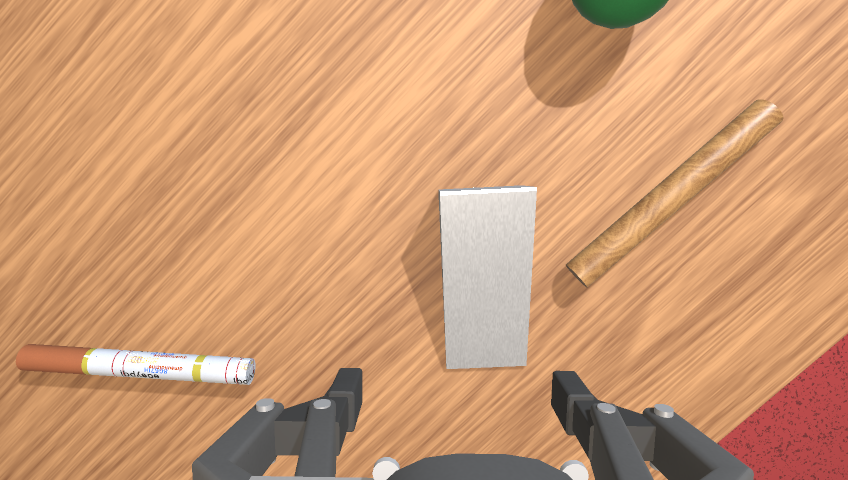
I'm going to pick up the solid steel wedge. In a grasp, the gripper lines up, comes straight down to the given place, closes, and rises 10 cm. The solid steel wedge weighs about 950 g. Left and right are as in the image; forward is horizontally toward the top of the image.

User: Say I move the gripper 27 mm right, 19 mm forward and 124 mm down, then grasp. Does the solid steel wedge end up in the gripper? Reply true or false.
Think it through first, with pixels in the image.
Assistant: Open fingertips: (437, 259) and (542, 260)
Their height above the table: 16 mm
Way in: clear.
The fingers overlap it by 12 mm from their tips.
Width at the pads: 50 mm
Once gripped, the pads press on it head-on.
Weight: about 950 g
Center of mass: (484, 257), 2 mm horizontally from the middle of where it's gripped
The pads can hold that.
Answer: true

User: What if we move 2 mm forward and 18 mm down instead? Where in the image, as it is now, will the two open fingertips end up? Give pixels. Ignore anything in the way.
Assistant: (369, 357) and (538, 359)

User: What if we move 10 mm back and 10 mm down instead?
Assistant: (367, 399) and (542, 401)

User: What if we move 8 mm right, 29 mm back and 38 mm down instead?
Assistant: (396, 411) and (544, 413)

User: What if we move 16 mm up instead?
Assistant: (354, 411) and (566, 414)

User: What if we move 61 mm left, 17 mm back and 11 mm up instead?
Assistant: (160, 451) and (359, 454)

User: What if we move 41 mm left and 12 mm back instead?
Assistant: (239, 420) and (424, 422)

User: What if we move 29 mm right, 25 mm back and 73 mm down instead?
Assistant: (445, 367) and (570, 369)

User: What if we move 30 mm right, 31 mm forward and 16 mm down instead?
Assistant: (452, 280) and (628, 282)
